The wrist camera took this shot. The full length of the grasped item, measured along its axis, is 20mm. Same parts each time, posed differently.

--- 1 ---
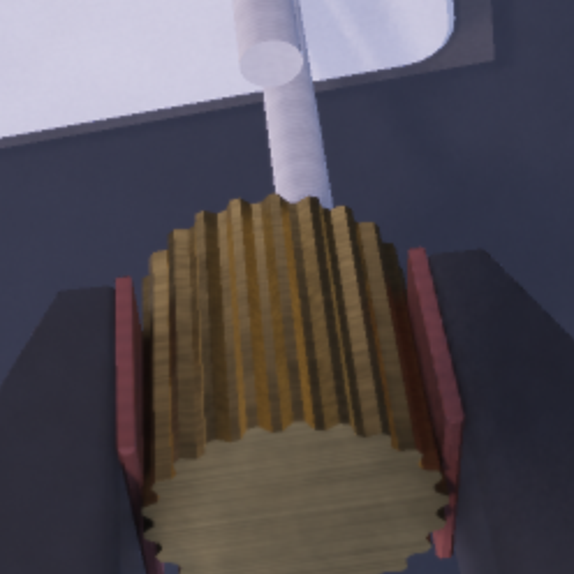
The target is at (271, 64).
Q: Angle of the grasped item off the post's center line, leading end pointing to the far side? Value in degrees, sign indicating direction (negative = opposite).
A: +6
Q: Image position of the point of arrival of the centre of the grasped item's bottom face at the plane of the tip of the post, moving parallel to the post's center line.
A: (249, 91)

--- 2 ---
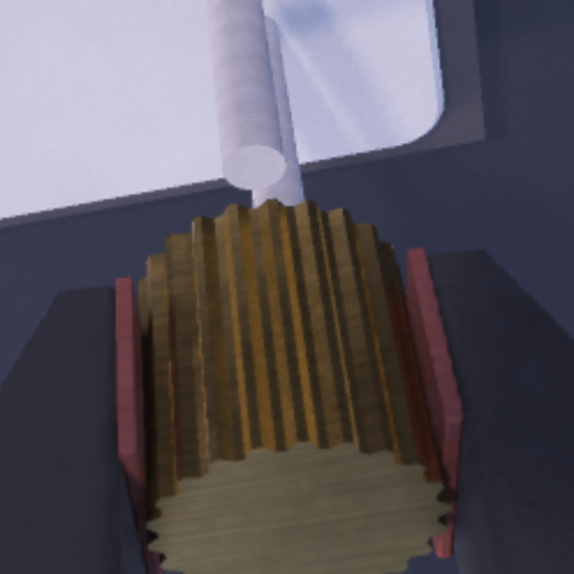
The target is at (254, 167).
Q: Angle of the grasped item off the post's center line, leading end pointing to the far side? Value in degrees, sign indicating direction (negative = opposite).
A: 0
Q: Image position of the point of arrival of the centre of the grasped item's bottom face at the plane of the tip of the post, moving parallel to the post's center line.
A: (251, 141)

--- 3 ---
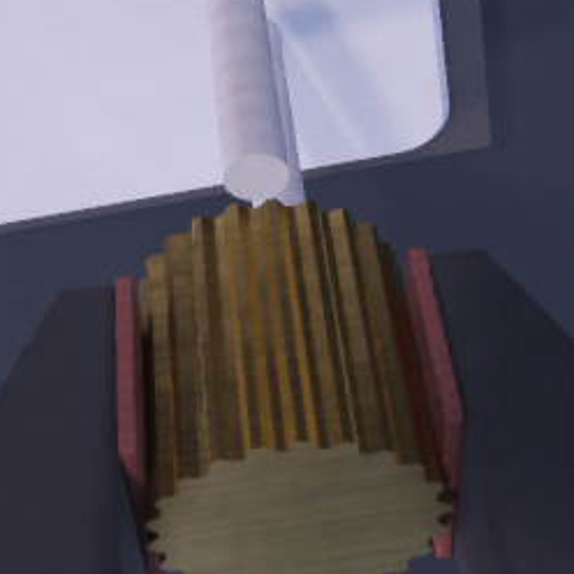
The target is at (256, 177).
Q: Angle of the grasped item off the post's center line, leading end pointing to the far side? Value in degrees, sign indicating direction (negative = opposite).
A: 0
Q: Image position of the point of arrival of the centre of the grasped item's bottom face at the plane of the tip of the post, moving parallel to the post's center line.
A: (256, 177)

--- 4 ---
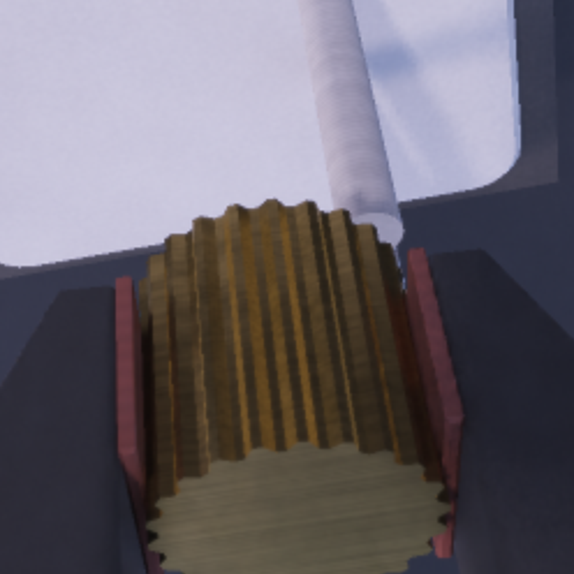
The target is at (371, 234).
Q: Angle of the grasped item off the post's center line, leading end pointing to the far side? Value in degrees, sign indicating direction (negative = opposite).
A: 0
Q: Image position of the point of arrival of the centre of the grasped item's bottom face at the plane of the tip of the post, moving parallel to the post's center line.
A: (257, 192)
